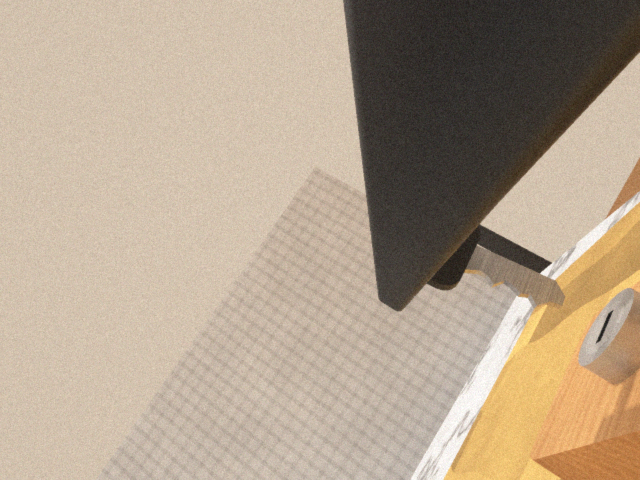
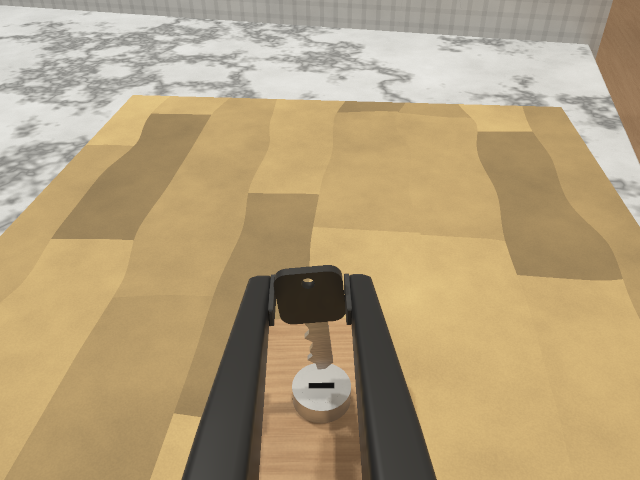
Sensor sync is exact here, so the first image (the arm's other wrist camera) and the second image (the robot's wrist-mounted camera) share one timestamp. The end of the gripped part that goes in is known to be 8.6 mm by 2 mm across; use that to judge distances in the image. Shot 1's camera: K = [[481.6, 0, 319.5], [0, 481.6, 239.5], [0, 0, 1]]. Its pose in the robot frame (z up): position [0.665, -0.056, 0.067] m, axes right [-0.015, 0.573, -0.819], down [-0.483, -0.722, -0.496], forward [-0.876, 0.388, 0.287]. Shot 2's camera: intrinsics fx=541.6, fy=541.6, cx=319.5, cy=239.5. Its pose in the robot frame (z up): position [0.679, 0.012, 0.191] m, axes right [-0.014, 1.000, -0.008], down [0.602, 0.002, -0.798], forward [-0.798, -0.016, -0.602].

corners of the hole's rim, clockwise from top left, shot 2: (308, 383), (334, 382), (334, 388), (308, 388)
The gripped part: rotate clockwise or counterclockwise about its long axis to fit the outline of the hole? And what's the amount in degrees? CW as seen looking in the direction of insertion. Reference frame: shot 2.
0°
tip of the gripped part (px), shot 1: (562, 302)
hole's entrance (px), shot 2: (321, 385)
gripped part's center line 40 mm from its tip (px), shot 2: (307, 278)
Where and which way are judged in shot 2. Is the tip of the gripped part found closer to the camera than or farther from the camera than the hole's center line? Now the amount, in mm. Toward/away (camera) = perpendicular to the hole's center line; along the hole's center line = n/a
0 mm
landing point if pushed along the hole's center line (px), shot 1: (605, 326)
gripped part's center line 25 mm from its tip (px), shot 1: (460, 256)
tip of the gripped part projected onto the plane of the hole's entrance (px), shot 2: (321, 385)
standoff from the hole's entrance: 10 mm
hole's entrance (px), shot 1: (604, 326)
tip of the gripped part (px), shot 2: (321, 366)
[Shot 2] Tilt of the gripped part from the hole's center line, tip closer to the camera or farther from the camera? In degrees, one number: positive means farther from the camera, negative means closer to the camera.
0
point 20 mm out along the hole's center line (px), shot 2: (321, 346)
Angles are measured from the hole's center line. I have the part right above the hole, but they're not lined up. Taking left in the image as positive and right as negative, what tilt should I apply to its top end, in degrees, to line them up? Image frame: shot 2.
-5°
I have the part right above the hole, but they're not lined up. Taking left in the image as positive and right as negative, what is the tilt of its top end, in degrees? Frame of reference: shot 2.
5°
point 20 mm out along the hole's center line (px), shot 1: (522, 281)
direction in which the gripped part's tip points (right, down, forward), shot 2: [0.10, 0.80, 0.60]
